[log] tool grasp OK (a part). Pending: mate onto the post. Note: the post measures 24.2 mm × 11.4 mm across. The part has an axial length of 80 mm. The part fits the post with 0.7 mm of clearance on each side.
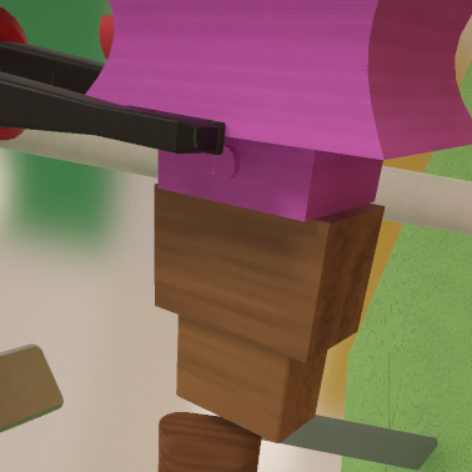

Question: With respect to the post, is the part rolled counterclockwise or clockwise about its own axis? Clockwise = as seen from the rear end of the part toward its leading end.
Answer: clockwise
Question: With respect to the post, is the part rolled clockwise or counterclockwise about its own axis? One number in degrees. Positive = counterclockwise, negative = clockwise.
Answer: -31
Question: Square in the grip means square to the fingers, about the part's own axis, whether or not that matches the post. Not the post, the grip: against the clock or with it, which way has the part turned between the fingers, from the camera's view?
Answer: with
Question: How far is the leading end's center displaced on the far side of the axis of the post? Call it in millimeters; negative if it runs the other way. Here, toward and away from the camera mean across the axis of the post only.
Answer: -0.6
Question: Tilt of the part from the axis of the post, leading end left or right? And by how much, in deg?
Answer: 0°
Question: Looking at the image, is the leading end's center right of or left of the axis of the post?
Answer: right
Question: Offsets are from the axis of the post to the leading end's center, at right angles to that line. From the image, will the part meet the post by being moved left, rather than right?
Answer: Yes
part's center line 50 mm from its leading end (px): (270, 158)
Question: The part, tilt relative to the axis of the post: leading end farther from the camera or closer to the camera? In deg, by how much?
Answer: farther, 1°
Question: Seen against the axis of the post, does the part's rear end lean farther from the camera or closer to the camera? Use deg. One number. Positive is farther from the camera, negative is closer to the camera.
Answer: -1
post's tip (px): (210, 427)
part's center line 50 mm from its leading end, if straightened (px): (270, 157)
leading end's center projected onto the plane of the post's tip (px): (241, 431)
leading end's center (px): (244, 405)
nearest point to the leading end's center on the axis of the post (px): (212, 401)
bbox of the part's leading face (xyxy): [174, 372, 316, 445]
